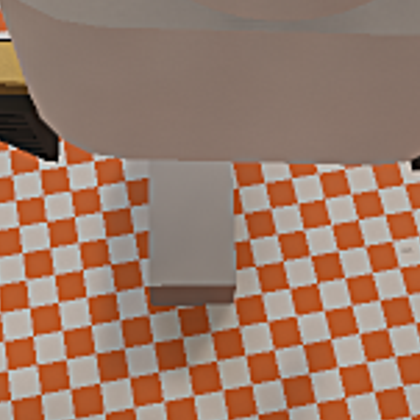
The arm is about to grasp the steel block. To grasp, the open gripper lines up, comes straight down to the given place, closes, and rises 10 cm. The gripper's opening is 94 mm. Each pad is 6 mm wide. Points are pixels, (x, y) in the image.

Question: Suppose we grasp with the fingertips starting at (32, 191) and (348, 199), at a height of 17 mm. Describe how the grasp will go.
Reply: It's held firmly, and lifts cleanly.
